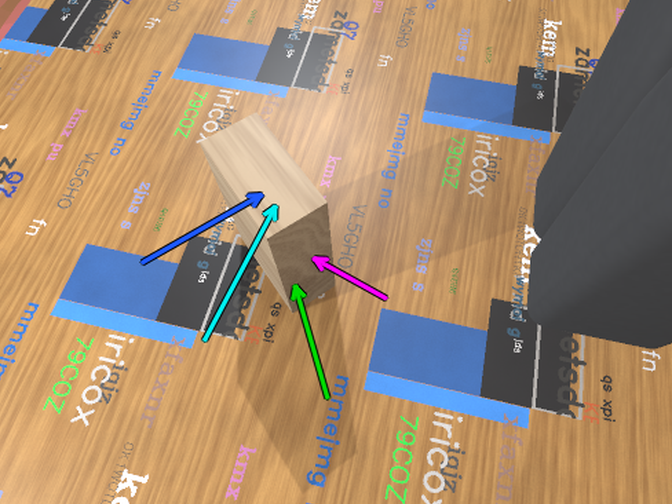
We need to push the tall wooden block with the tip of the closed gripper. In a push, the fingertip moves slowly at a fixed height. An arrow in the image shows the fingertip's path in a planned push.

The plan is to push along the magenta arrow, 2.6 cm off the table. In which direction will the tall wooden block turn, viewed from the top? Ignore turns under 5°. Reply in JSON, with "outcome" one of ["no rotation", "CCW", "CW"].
{"outcome": "no rotation"}
